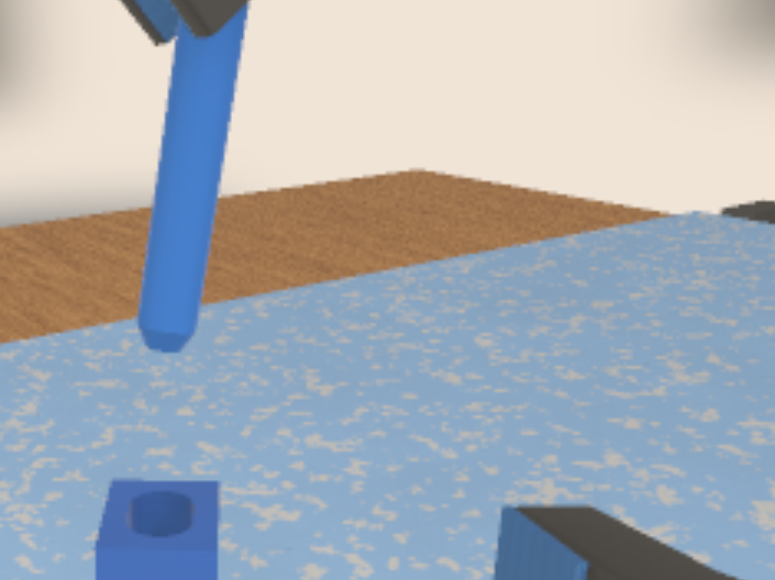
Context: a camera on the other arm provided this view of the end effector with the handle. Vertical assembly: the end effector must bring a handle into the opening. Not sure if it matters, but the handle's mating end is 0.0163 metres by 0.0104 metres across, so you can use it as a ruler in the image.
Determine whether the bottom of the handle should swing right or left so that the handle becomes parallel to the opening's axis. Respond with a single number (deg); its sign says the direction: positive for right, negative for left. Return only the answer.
9
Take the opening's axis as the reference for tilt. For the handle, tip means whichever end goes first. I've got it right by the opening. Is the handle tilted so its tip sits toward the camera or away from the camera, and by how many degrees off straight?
Tip toward the camera, 7°
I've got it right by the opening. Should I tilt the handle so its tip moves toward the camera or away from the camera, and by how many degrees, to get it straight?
Tip away from the camera, 7°
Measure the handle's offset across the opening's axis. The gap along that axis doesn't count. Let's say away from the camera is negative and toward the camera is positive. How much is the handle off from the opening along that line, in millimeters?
-5 mm
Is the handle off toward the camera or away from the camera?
away from the camera
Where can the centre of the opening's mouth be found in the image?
(160, 512)
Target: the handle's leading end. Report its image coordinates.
(163, 346)
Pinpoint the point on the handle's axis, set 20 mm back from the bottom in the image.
(181, 229)
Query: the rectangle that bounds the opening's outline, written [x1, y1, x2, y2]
[126, 491, 194, 536]
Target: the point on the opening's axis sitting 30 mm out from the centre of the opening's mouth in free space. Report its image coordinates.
(159, 358)
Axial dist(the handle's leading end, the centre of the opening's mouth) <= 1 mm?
no
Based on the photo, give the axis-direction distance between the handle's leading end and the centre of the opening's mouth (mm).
31
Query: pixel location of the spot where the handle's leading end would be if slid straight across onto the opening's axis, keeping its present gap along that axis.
(159, 355)
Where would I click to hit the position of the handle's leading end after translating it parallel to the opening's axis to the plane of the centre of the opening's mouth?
(164, 501)
